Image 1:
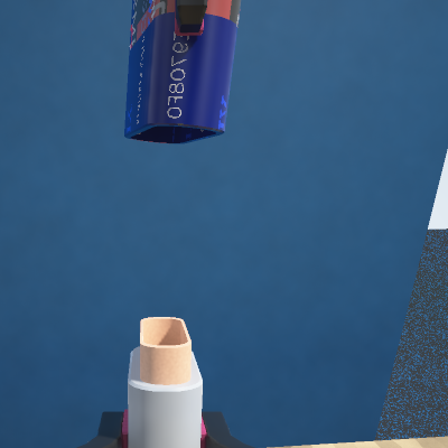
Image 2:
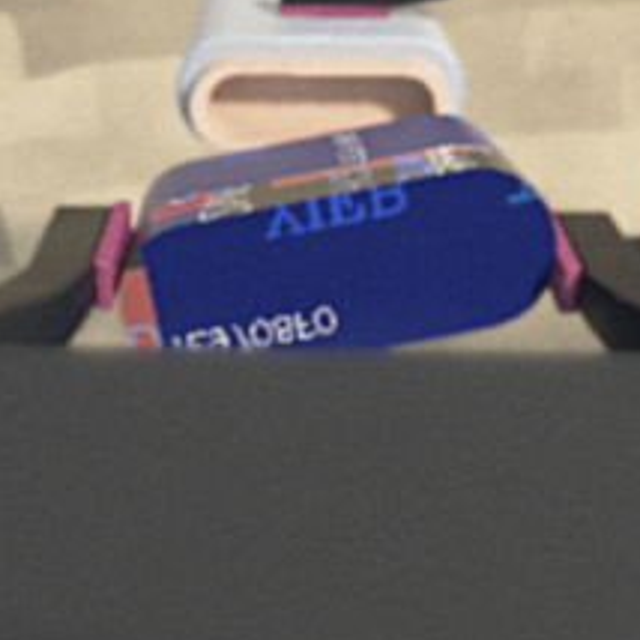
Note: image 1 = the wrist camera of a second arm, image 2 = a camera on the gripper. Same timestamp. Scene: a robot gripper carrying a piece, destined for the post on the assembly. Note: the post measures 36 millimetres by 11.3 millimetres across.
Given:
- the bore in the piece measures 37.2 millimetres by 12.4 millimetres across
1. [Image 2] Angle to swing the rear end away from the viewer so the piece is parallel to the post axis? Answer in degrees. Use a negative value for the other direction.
5
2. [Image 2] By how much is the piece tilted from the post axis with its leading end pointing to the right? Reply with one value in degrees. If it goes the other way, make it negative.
-3
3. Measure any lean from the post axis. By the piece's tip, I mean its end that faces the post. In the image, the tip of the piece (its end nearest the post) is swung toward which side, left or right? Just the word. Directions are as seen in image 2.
left
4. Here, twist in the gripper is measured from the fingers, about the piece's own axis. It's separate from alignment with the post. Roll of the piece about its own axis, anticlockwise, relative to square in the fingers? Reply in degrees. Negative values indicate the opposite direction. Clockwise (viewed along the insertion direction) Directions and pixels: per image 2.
12
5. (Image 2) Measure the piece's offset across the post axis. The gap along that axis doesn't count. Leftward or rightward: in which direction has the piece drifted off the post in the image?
Leftward
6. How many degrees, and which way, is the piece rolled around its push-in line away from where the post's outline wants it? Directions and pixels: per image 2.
11° counterclockwise.
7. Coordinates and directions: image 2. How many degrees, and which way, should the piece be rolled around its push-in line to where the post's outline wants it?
11° clockwise.
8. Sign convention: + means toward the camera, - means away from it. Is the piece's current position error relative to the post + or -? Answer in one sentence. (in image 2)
The error is +.
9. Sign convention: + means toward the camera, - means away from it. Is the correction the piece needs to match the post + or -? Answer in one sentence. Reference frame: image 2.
The correction is -.
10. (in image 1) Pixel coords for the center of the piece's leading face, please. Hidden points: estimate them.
[168, 135]
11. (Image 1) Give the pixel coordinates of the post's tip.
[163, 330]
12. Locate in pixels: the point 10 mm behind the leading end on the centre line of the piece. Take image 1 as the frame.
[173, 82]
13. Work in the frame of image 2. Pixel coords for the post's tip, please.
[321, 109]
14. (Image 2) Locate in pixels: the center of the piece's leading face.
[319, 204]
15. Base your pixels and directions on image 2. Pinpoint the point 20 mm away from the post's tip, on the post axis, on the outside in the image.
[324, 151]
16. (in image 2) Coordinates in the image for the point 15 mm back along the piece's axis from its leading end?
[329, 241]
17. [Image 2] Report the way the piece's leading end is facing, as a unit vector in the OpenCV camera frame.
[-0.04, -0.23, 0.97]
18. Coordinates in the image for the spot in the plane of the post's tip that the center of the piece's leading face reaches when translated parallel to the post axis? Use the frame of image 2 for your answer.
[314, 104]
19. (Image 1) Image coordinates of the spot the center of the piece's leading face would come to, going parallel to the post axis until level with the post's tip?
[166, 329]
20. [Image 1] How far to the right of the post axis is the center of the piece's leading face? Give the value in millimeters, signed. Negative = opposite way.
0.6
